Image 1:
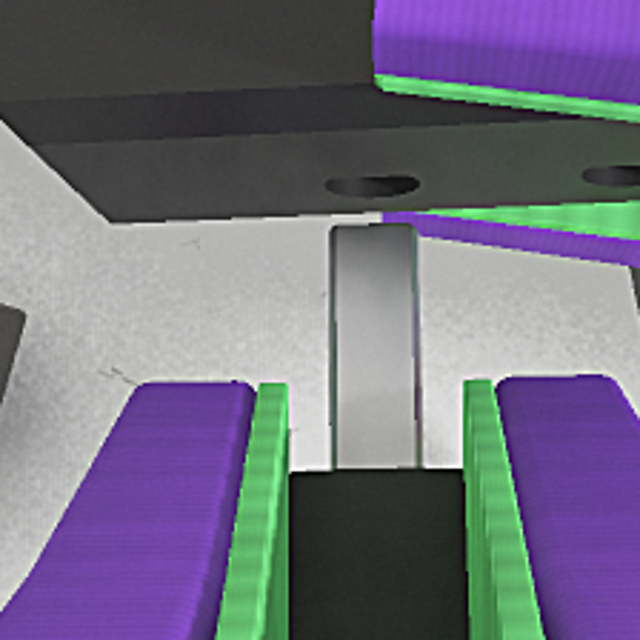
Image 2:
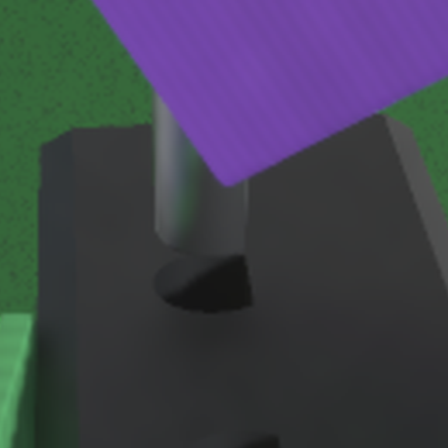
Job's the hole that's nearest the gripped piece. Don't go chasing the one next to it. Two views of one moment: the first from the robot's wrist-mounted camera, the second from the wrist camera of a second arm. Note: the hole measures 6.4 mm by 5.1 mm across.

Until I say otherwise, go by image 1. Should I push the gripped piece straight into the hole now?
Not yet. Turn the gripped piece 6° counterclockwise, as seen from its tail end. Then push it straight in.
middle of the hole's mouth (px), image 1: (372, 185)
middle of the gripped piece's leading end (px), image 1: (373, 229)
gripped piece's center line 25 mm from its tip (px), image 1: (379, 626)
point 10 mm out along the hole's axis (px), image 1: (374, 334)
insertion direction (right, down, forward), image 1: [-0.02, -0.95, 0.31]
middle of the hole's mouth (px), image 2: (213, 281)
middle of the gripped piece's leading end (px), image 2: (212, 230)
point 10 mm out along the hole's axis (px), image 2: (210, 109)
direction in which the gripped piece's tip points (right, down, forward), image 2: [0.01, 0.92, 0.39]
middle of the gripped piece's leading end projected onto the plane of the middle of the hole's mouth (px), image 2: (213, 281)
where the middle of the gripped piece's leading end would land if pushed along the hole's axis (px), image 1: (372, 185)
